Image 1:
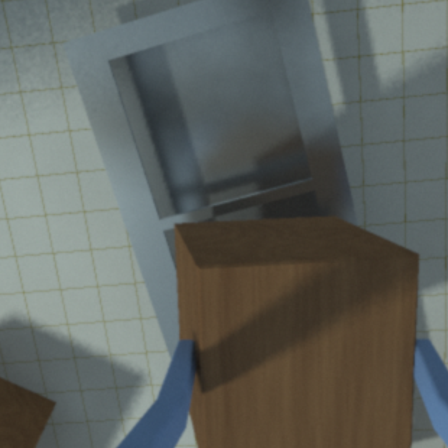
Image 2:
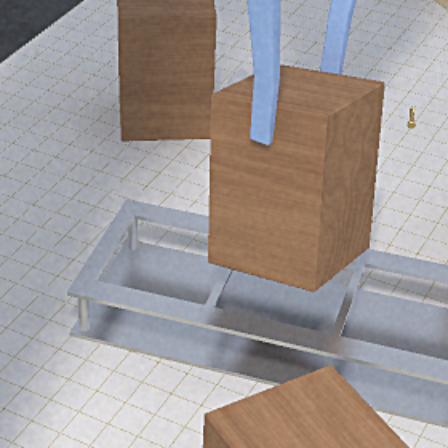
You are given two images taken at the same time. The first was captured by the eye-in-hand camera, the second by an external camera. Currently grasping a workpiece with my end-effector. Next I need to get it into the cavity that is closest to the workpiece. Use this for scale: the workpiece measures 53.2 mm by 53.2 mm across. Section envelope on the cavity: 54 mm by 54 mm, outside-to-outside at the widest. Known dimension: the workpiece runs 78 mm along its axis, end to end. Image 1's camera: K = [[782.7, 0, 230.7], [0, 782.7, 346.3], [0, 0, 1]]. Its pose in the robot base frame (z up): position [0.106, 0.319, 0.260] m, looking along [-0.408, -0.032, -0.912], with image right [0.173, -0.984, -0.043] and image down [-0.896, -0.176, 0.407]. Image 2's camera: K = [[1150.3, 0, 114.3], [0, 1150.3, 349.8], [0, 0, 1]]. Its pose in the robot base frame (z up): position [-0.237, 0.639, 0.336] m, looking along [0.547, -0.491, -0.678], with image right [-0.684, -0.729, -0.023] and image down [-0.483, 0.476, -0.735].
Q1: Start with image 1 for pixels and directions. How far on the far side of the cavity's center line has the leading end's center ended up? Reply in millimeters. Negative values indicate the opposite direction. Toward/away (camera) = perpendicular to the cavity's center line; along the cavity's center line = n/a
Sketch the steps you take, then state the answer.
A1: Image 1: leading end at (256, 298), cavity at (258, 282)
Image 2: leading end at (289, 256), cavity at (286, 283)
Let g be the gap along the axis, d the offset away from image 1's camera, and s the offset to the right in image 1
s ≈ -0.3 mm
In image 1 it looks 5.3 mm out along the axis: 0.33 g + 0.94 d = 5.3
In image 2 it looks 12.5 mm out along the axis: 0.78 g - 0.3 d + 0.56 s = 12.5
Solving: g = 16.2 mm, d = -0.1 mm
=> -0.1
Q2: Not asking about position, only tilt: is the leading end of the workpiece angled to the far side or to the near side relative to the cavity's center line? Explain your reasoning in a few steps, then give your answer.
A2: Leading end at (256, 298)
50 mm back along its center line: (287, 338)
If it were straight, that would be at (254, 361)
The difference has a component of 22.7 px to the near side
At about 3.29 px/mm, that's 22.7 / 3.29 = 6.9 mm
Its tail end leans asin(6.9 / 50) = 8° that way, so its leading end points to the far side
=> far side
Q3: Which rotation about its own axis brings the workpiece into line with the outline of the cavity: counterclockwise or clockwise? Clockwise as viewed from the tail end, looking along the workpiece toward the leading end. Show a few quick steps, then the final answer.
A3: Across its leading end, its midline runs from (179, 303) to (331, 294)
Matched to the cavity, that would run from (183, 322) to (329, 275)
So it's rolled about 15° clockwise
=> counterclockwise
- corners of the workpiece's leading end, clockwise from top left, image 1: (176, 225), (332, 218), (330, 366), (183, 377)
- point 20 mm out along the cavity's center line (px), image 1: (257, 302)
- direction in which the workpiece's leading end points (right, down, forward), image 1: [-0.14, -0.28, 0.95]
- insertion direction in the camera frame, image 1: [0.04, -0.41, 0.91]
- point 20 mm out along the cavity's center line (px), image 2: (290, 249)
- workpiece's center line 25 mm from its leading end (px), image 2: (292, 204)
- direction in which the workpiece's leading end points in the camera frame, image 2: [0.02, 0.87, 0.50]
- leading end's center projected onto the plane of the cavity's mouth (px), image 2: (286, 284)
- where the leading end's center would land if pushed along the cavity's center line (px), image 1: (257, 282)
